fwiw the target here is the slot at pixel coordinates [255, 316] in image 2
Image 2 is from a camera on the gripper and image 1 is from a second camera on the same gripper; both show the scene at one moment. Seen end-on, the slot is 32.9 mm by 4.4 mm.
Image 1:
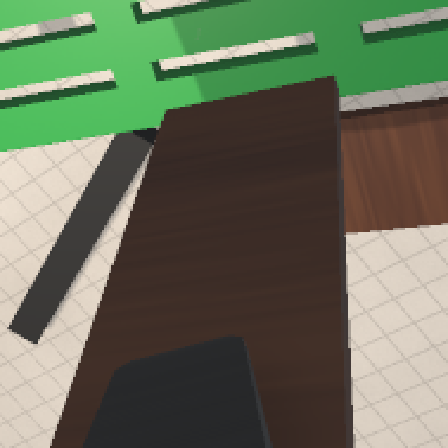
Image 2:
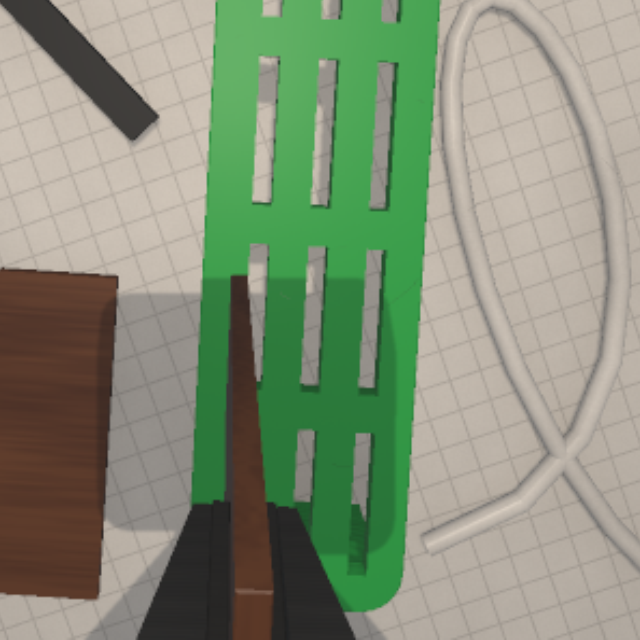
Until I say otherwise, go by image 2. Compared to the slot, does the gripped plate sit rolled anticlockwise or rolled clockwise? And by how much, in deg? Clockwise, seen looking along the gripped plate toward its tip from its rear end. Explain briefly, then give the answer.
Across its tip, its midline runs from [228, 348] to [244, 348]
Matched to the slot, that would run from [228, 348] to [244, 349]
So it's rolled about 1° anticlockwise
Answer: 1° anticlockwise
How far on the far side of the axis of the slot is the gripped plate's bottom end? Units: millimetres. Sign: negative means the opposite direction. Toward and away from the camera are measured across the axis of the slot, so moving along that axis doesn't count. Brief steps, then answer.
Image 2: tip at [236, 348], slot at [255, 316]
Image 1: tip at [250, 100], slot at [232, 57]
Let g be the gap along the axis, d the offset away from image 2's camera, and s the offset to the right in image 2
s ≈ -4.7 mm
In image 2 it looks 5.9 mm out along the axis: 0.3 g + 0.95 d + 0.04 s = 5.9
In image 1 it looks 6.3 mm out along the axis: 0.49 g - 0.55 d - 0.68 s = 6.3
Solving: g = 10.0 mm, d = 3.3 mm
Answer: 3.3
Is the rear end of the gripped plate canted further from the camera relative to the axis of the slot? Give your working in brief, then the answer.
If it were straight, the gripped plate would be seen about 20° from end-on
It's seen about 23° from end-on
Its rear end leans 23 - 20 = 3° further from the camera, so its tip points nearer to the camera
Answer: Yes
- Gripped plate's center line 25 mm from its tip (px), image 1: [237, 183]
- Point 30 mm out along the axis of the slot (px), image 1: [203, 146]
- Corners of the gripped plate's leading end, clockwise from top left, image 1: [165, 109], [334, 74], [339, 91], [171, 125]
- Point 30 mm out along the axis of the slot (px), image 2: [261, 368]
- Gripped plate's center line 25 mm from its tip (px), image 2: [237, 406]
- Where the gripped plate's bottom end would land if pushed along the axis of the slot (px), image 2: [235, 332]
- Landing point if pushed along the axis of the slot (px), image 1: [257, 73]
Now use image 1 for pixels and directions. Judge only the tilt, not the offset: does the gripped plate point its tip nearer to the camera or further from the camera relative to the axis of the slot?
Further
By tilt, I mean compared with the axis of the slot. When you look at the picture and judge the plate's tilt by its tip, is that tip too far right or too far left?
The tip is too far left.
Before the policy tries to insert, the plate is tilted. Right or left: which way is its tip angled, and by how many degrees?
Left, 3 degrees
